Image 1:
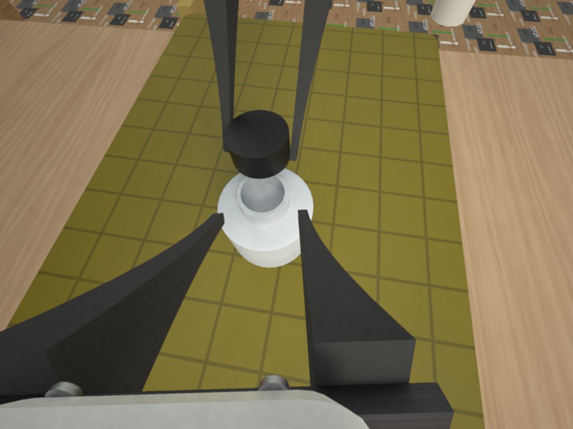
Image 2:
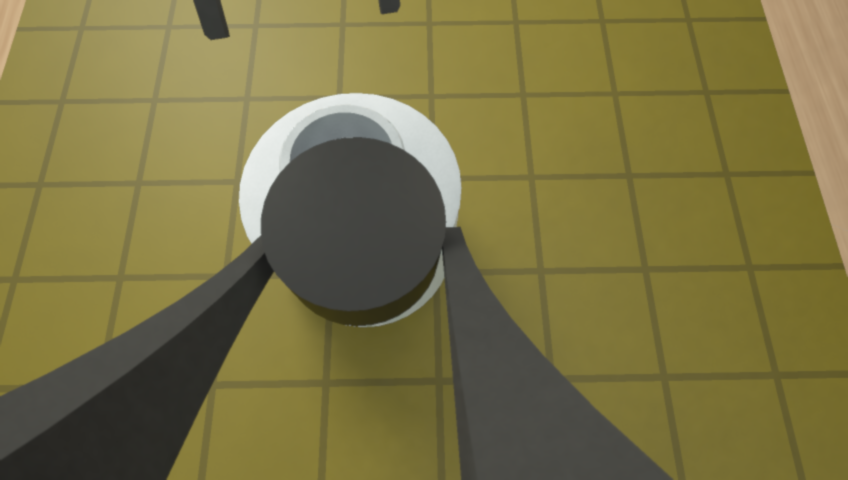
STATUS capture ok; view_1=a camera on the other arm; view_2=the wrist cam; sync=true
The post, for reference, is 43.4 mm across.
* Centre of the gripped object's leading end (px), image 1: (261, 155)
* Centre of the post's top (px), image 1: (262, 192)
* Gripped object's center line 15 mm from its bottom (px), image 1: (258, 142)
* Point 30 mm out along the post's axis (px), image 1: (257, 171)
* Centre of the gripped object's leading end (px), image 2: (361, 247)
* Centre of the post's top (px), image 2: (341, 156)
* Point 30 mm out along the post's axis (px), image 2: (326, 104)
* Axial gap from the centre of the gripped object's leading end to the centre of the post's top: 0.003 m
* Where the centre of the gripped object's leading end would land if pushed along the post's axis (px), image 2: (362, 250)
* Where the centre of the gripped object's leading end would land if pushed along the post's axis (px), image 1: (261, 157)

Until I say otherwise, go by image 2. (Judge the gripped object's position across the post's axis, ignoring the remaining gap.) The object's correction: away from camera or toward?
Away from the camera.

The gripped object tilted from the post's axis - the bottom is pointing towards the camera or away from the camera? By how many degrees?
3° away

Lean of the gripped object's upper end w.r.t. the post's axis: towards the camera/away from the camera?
Towards
